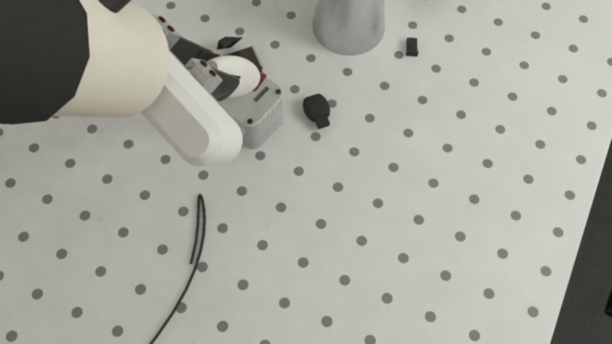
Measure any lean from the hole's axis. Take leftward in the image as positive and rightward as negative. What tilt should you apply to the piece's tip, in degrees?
22°
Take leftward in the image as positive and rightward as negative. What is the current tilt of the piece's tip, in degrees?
-22°
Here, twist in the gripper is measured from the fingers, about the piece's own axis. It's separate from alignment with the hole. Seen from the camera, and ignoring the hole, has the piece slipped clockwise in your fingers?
No
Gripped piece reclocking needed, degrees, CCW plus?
-7°
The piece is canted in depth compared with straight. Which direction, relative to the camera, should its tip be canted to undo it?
Toward the camera
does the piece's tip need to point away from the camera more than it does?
no
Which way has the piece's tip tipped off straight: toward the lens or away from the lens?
Away from the lens, by 26°.
